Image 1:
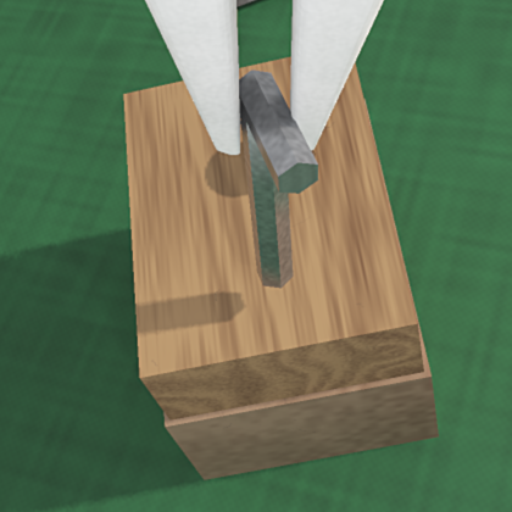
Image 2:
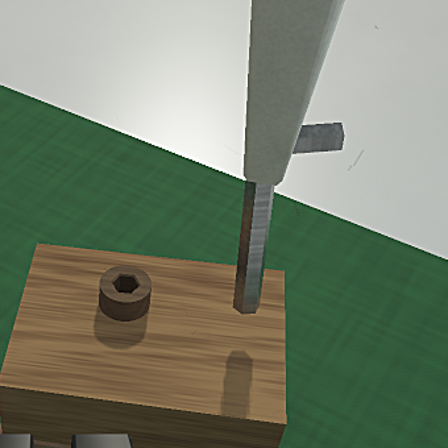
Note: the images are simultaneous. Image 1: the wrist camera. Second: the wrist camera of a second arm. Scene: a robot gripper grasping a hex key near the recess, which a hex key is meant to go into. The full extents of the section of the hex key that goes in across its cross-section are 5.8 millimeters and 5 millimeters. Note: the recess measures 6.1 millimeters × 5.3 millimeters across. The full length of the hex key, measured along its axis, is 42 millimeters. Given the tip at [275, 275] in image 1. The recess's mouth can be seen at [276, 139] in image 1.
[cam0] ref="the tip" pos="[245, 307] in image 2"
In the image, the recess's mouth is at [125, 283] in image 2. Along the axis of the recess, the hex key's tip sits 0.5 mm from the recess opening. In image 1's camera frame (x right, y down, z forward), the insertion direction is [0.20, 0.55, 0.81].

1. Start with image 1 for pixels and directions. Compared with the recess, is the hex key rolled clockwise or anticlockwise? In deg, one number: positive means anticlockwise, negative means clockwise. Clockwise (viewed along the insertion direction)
+13

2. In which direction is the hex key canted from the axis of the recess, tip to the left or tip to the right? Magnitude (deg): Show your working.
Tip at [275, 275]
30 mm back along its center line: [264, 149]
If it were straight, that would be at [236, 167]
The difference has a component of 32.6 px to the right
At about 7.45 px/mm, that's 32.6 / 7.45 = 4.4 mm
Its back end leans asin(4.4 / 30) = 8° that way, so its tip points to the left
Answer: left, 8°

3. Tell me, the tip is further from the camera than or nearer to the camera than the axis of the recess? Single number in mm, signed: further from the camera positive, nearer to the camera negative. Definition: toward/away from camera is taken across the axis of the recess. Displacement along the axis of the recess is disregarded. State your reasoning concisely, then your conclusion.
Image 1: tip at [275, 275], recess at [276, 139]
Image 2: tip at [245, 307], recess at [125, 283]
Let g be the gap along the axis, d the offset away from image 1's camera, and s the offset to the right in image 1
s ≈ -7.1 mm
In image 1 it looks -20.4 mm out along the axis: 0.61 g + 0.79 d + 0.03 s = -20.4
In image 2 it looks 26.4 mm across the axis (right is positive): -1.0 d - 0.06 s = 26.4
Solving: g = 0.5 mm, d = -26.0 mm
Answer: -26.0

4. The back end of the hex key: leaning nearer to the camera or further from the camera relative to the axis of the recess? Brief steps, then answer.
Tip at [275, 275]
30 mm back along its center line: [264, 149]
If it were straight, that would be at [236, 167]
The difference has a component of 9.9 px further from the camera
At about 5.94 px/mm, that's 9.9 / 5.94 = 1.7 mm
Its back end leans asin(1.7 / 30) = 3° that way, so its tip points nearer to the camera
Answer: further

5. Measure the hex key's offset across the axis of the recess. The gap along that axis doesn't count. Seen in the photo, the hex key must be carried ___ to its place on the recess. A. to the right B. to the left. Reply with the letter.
A

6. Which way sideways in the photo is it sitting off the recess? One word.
left
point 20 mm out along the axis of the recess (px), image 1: [254, 65]
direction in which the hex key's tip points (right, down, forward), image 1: [0.07, 0.64, 0.77]
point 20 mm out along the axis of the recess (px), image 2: [130, 215]
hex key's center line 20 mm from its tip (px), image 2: [254, 230]
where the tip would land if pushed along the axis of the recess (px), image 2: [245, 309]
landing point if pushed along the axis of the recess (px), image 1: [275, 276]

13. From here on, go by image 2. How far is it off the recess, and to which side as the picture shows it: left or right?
26.8 mm to the right
